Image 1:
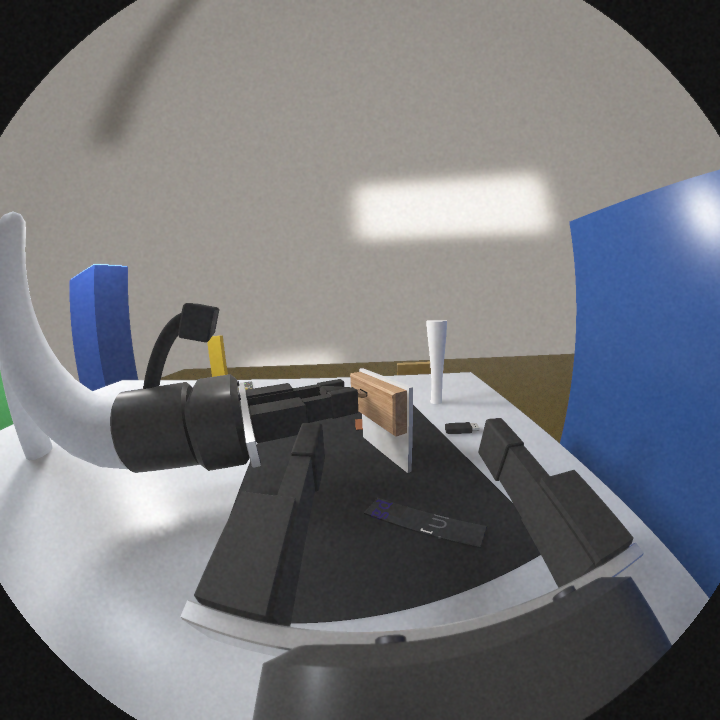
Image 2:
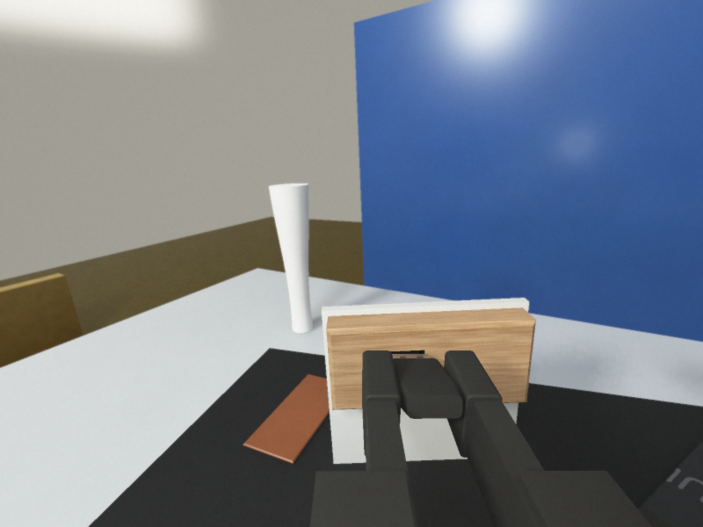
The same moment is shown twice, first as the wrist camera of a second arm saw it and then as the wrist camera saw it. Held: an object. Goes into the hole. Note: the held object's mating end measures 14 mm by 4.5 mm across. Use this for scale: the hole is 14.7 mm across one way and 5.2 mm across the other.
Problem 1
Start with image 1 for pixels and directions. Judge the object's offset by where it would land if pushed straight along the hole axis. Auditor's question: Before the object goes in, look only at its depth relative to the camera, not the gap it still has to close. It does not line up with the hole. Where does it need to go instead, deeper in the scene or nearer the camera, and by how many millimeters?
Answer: Deeper in the scene, 1 mm
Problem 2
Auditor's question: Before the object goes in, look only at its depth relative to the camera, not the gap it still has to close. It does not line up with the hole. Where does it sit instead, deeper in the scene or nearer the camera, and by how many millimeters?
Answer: Nearer the camera, 1 mm
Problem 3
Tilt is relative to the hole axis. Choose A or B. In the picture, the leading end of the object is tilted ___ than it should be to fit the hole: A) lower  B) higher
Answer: A
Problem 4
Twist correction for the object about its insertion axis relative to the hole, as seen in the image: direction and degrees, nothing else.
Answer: counterclockwise 3°
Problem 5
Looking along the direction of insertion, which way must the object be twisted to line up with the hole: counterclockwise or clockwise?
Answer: counterclockwise
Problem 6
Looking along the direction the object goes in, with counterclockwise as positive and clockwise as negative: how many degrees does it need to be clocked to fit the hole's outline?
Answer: 3°
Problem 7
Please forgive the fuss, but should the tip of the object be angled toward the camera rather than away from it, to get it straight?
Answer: Yes
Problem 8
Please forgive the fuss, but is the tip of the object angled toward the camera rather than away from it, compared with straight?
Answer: No
